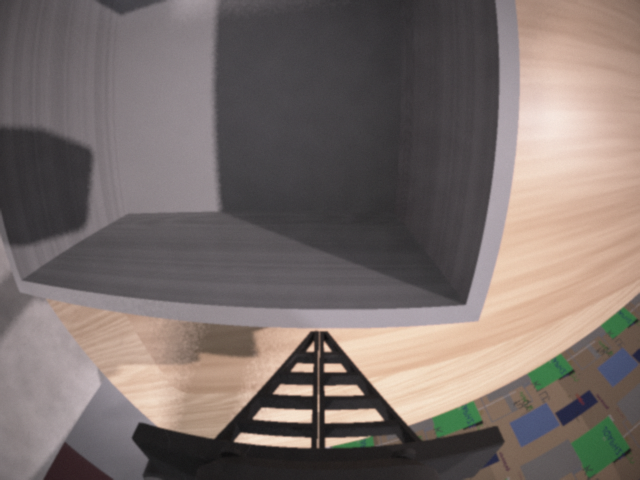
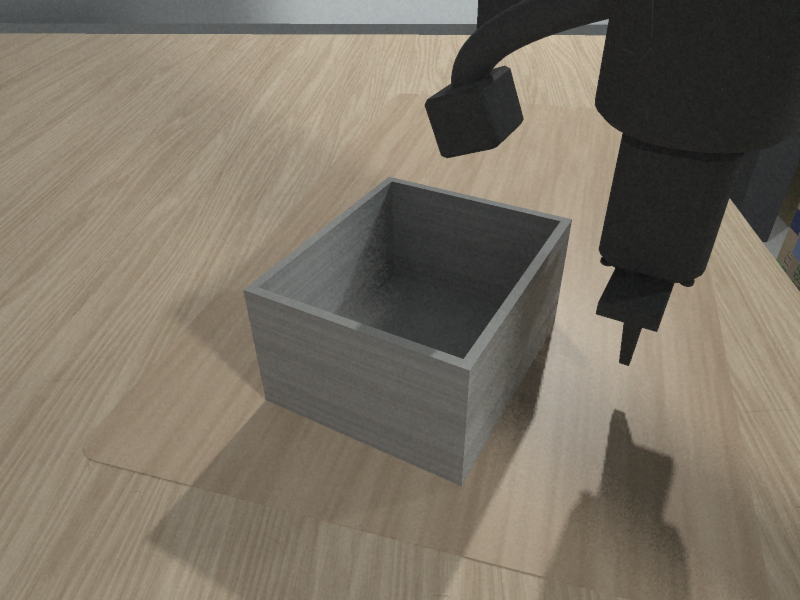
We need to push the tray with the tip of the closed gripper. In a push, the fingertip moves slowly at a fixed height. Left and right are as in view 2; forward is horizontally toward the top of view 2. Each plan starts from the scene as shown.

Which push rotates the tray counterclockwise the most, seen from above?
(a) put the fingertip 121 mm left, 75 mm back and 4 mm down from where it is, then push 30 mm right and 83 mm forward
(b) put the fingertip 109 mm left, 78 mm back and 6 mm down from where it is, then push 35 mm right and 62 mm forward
(b)

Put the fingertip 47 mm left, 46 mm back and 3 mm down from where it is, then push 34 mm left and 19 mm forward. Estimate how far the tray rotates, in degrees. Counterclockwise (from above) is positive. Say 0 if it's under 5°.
-6

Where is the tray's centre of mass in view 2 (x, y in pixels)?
[420, 320]
